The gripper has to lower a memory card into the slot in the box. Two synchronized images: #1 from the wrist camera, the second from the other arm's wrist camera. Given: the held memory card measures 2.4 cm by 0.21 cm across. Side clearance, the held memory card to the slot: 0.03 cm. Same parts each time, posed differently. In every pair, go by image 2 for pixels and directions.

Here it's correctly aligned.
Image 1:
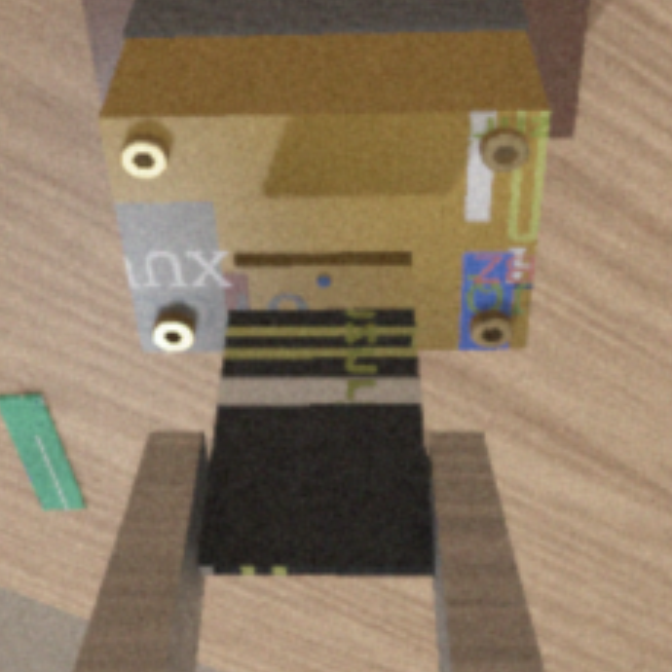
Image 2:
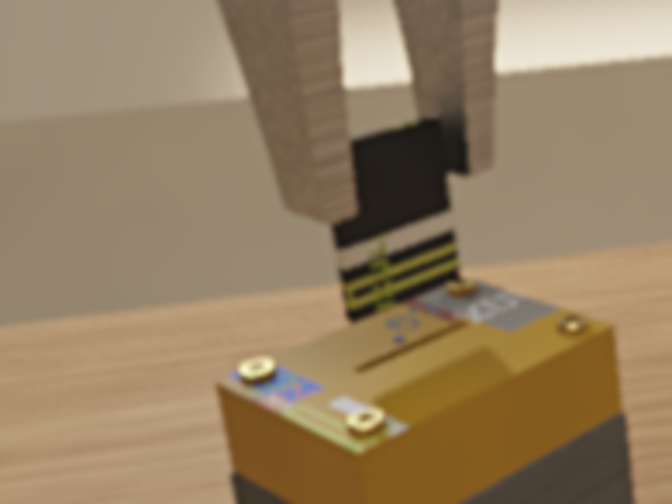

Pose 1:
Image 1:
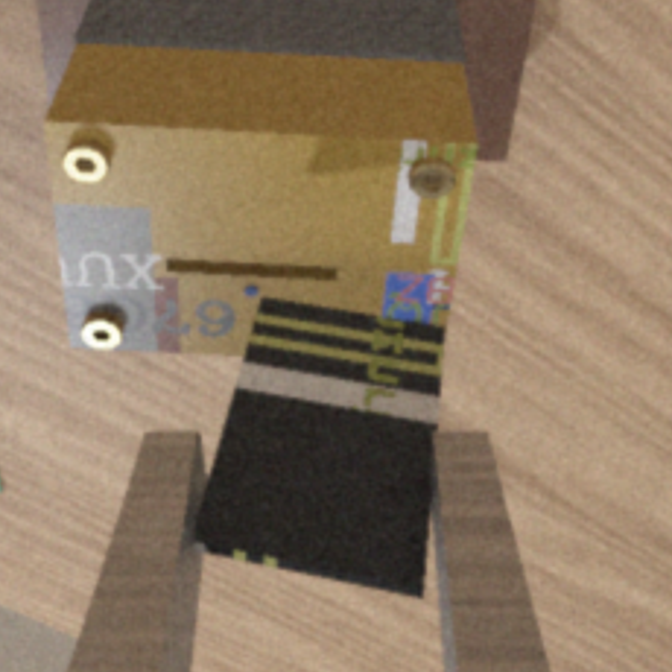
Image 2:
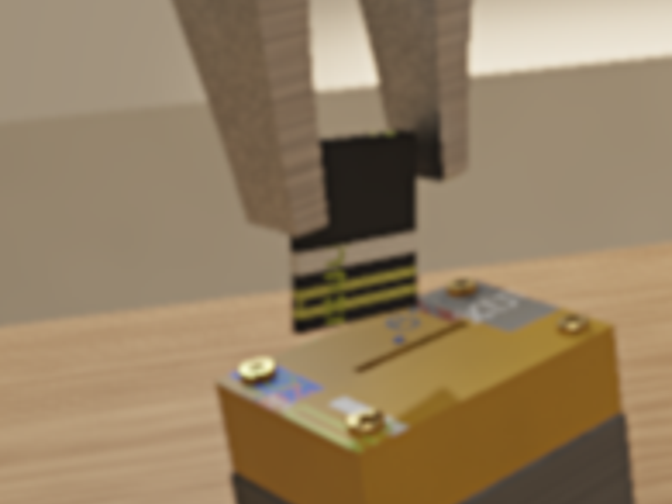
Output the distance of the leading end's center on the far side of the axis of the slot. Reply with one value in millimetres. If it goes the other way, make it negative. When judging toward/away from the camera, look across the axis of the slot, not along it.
-12.3

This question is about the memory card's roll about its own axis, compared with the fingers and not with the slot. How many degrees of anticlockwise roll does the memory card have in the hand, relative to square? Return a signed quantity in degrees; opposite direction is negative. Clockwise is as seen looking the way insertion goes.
-4
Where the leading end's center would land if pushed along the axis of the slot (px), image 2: (367, 383)

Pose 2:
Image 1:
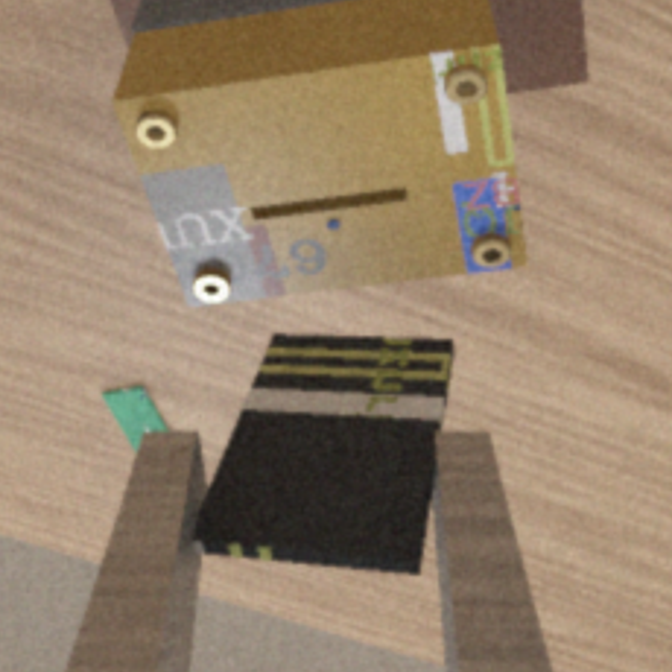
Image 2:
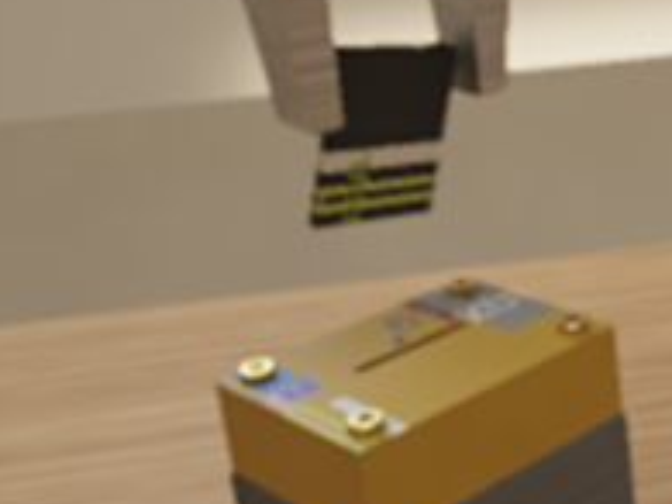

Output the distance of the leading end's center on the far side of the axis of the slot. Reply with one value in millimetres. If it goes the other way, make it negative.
-3.2

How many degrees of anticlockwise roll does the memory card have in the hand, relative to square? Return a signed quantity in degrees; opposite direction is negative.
7
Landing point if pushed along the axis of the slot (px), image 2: (392, 356)
